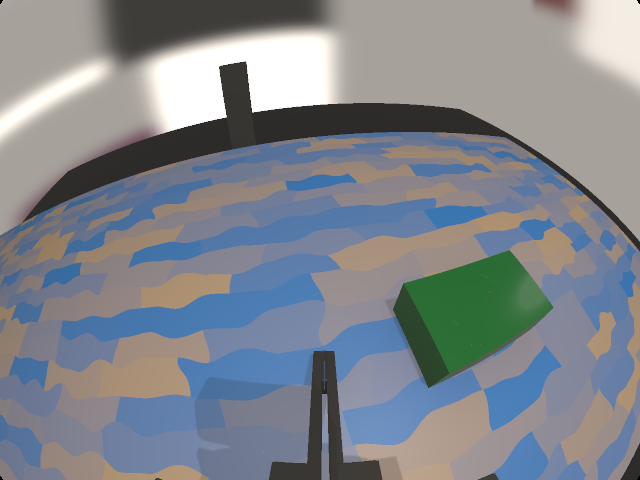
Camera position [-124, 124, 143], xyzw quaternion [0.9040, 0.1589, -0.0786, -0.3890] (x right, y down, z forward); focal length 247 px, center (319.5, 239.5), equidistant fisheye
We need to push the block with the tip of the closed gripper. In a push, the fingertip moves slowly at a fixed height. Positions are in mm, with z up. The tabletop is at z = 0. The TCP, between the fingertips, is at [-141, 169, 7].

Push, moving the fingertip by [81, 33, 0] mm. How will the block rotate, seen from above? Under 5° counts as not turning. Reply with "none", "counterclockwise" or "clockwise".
counterclockwise
